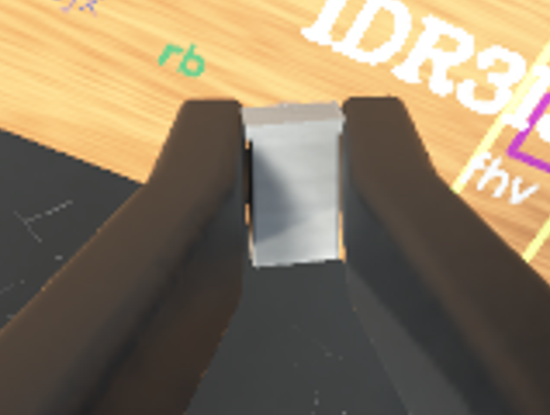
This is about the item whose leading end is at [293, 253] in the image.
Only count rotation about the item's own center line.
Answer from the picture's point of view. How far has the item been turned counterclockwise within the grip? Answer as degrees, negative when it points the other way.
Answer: 9
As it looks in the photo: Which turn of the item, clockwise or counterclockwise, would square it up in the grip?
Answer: Clockwise
